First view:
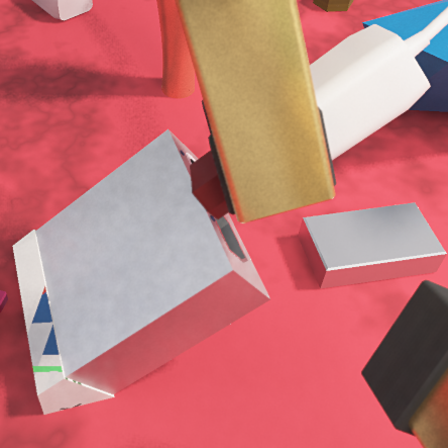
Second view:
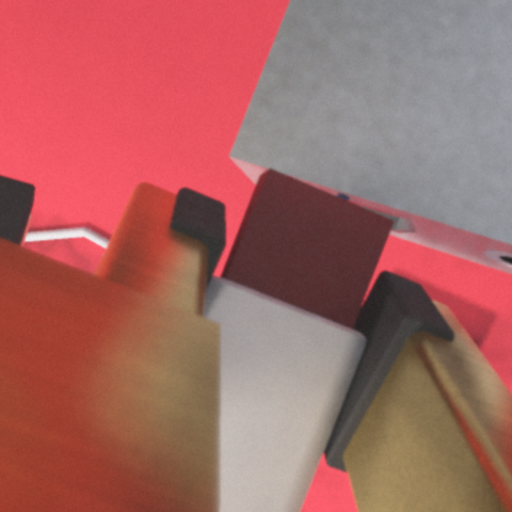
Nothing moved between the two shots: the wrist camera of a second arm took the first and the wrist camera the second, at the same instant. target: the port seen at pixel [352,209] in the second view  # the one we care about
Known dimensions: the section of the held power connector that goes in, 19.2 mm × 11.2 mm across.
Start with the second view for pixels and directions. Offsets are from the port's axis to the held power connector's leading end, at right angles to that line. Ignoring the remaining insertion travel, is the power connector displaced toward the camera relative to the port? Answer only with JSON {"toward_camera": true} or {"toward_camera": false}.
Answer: {"toward_camera": true}

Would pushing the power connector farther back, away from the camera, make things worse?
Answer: No

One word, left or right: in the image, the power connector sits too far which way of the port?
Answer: left

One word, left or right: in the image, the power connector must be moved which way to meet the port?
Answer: right
